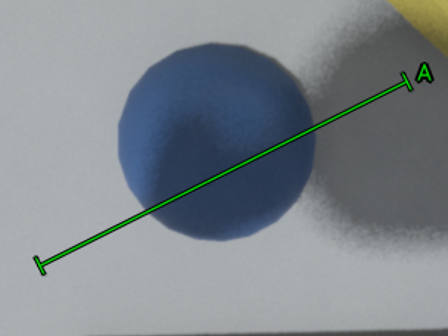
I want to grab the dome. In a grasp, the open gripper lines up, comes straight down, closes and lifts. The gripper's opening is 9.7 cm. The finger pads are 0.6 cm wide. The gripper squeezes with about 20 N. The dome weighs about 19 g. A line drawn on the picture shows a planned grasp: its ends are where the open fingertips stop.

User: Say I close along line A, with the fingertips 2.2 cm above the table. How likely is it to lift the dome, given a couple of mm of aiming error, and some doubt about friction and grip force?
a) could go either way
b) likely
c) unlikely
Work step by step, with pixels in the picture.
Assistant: Open fingertips: (39, 265) and (406, 81)
Way in: clear.
The fingers overlap it by 0.3 cm from their tips.
They meet a corner or a slope.
That's too steep for friction to hold.
Answer: c
